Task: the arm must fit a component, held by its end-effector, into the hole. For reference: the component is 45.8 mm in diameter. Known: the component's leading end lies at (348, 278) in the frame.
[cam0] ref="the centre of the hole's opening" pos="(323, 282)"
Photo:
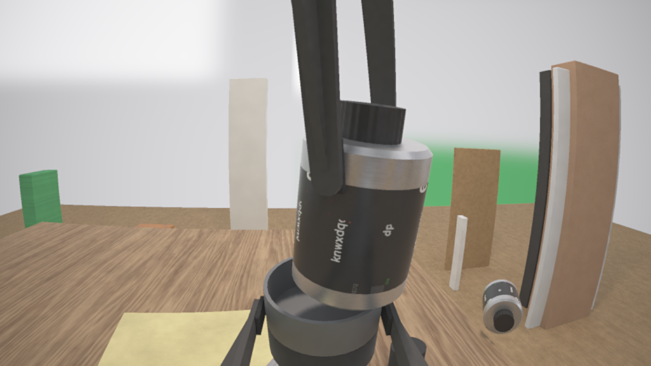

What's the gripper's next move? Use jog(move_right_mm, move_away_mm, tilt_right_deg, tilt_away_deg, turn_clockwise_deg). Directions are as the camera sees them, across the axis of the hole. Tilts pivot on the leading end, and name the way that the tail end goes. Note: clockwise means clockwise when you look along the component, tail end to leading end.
jog(-10.0, 2.1, -5, -4, 0)
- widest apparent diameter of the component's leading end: 103 px
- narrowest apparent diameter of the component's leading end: 55 px
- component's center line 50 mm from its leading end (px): (366, 157)
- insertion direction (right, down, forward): [-0.02, 0.94, 0.34]
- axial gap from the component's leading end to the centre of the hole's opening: 4.1 mm
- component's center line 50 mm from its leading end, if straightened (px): (355, 158)
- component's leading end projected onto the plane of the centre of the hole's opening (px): (347, 286)
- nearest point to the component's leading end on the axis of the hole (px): (323, 274)
